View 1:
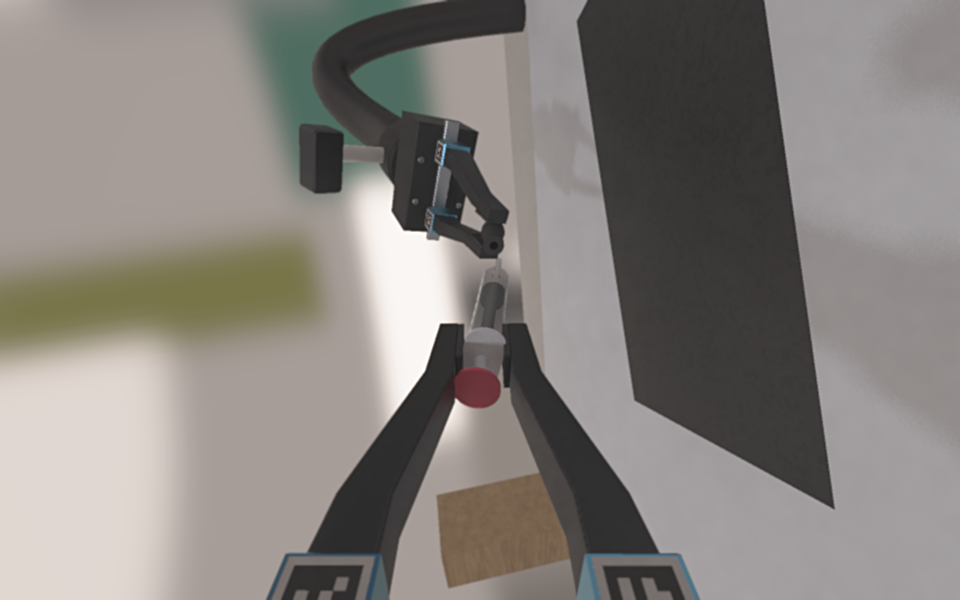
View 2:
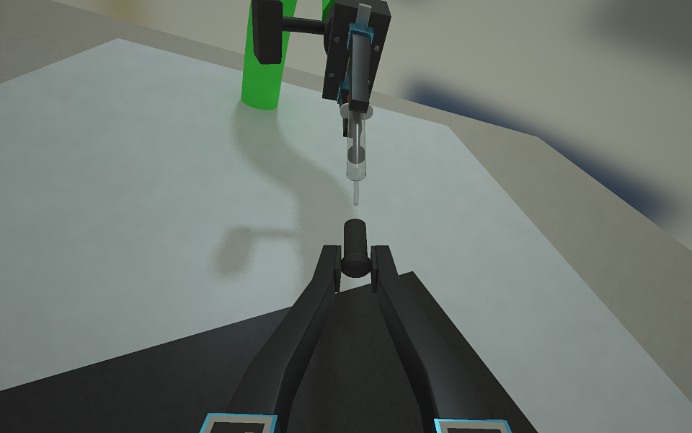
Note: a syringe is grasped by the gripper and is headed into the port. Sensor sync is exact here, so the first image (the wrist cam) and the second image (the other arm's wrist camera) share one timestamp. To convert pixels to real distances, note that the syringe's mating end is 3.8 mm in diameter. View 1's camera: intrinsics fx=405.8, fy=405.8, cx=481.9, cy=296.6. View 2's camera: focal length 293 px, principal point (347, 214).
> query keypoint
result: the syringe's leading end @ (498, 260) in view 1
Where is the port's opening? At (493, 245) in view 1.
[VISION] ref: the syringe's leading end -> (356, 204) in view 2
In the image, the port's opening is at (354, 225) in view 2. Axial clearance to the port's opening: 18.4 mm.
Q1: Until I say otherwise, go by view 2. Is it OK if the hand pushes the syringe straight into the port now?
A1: Not yet. Tilt the syringe's tail end 6 degrees farther from the camera, pivoting on its leading end. Shift the syringe 1.1 mm left and 2.7 mm closer to the camera. Then slide it straight in.
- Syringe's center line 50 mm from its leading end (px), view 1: (491, 303)
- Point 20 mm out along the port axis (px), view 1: (494, 258)
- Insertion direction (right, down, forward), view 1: [0.00, -0.46, 0.89]
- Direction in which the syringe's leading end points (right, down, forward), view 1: [0.10, -0.46, 0.88]
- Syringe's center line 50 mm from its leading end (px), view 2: (356, 148)
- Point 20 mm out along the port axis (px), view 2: (354, 199)
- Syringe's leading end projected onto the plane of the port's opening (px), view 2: (356, 228)
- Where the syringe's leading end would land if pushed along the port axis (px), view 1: (497, 248)
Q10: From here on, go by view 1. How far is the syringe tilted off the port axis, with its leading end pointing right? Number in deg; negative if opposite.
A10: 6
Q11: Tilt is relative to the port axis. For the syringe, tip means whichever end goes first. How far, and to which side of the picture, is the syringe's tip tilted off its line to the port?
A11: 6° to the right
